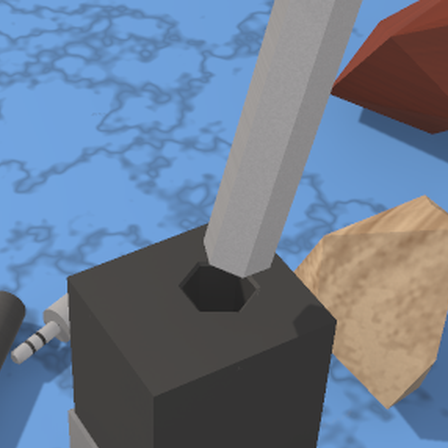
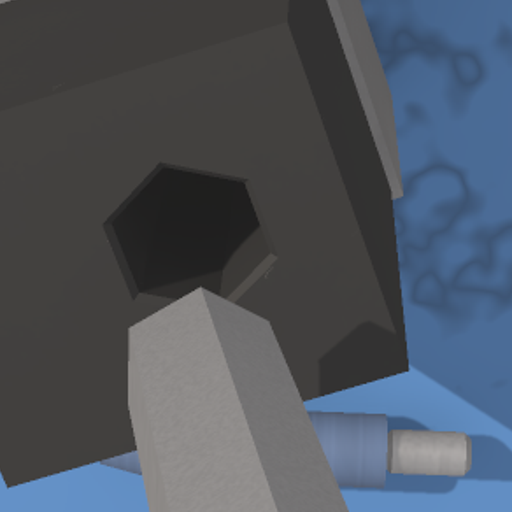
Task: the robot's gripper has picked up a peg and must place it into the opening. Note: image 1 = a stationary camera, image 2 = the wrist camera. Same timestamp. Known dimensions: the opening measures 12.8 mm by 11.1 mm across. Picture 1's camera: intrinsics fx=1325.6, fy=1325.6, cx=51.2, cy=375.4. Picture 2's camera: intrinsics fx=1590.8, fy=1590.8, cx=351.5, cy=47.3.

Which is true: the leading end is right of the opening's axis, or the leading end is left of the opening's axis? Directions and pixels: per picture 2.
Right

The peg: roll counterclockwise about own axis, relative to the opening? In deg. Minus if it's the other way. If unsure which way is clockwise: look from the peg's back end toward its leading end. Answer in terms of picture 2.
-21

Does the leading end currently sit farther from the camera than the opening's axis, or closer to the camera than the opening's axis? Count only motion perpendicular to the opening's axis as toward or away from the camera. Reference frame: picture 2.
Farther

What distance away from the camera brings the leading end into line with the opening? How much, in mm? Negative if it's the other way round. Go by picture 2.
-4.1

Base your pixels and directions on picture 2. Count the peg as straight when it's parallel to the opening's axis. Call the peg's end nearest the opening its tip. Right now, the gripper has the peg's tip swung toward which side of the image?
Left

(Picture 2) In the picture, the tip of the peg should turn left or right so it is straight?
right

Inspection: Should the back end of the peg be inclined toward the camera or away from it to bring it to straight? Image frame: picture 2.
The back end should be inclined 5° away from the camera.

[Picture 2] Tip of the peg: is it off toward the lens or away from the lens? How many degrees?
Away from the lens, 5°
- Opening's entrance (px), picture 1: (219, 286)
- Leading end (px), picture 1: (235, 257)
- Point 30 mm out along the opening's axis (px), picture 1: (227, 149)
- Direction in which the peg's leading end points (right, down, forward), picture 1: [-0.15, 0.71, 0.69]
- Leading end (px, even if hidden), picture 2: (197, 358)
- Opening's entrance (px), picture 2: (190, 241)
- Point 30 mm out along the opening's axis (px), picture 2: (151, 450)
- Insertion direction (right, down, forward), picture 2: [-0.02, -0.31, 0.95]
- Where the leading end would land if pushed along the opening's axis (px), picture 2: (207, 291)
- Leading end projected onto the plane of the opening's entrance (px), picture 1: (232, 303)

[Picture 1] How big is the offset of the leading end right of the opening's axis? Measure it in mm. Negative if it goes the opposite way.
2.4

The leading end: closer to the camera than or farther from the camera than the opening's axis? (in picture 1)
Closer

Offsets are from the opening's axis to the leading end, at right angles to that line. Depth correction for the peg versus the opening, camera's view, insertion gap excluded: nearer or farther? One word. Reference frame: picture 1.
farther

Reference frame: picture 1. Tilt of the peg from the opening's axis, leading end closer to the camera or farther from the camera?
Closer

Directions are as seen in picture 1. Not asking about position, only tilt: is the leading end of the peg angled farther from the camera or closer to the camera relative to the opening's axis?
Closer
